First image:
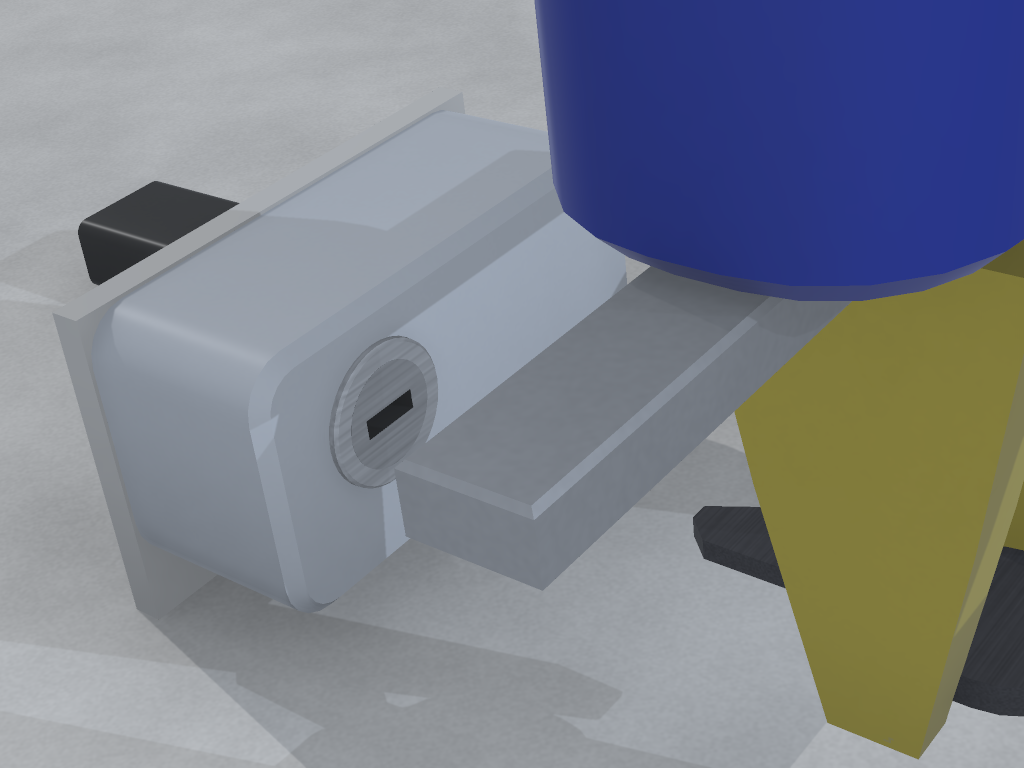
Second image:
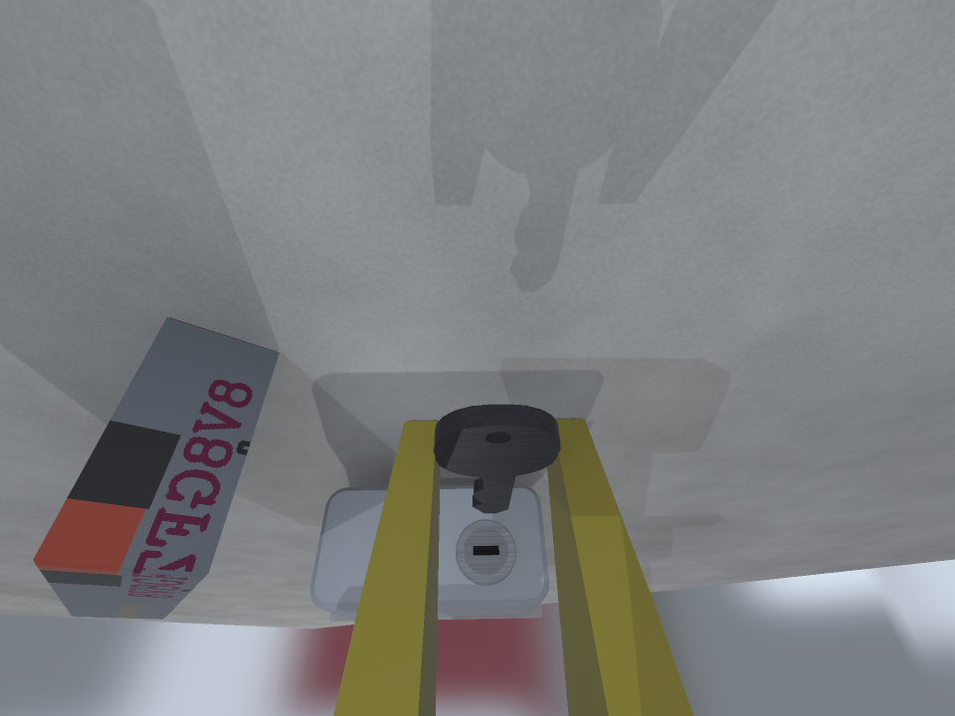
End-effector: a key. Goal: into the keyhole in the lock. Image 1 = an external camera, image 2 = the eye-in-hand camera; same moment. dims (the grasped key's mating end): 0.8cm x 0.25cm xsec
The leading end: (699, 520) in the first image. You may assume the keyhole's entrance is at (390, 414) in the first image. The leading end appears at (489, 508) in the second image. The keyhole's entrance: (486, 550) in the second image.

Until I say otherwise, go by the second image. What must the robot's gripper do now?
It's lined up and straight, so slide it straight in.
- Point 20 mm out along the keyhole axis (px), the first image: (519, 459)
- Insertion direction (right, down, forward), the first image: [-0.79, -0.25, 0.56]
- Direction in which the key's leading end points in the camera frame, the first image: [-0.79, -0.25, 0.56]
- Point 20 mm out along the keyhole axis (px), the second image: (487, 534)
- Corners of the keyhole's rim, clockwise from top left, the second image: (472, 546), (498, 545), (499, 555), (472, 555)
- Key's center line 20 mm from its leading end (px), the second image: (492, 476)
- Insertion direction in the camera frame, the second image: [0.00, 0.59, 0.81]
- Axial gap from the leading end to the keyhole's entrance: 44.3 mm
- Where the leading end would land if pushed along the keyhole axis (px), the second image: (485, 550)
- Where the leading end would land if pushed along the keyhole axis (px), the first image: (390, 413)
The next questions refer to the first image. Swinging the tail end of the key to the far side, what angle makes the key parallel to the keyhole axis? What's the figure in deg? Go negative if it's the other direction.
0
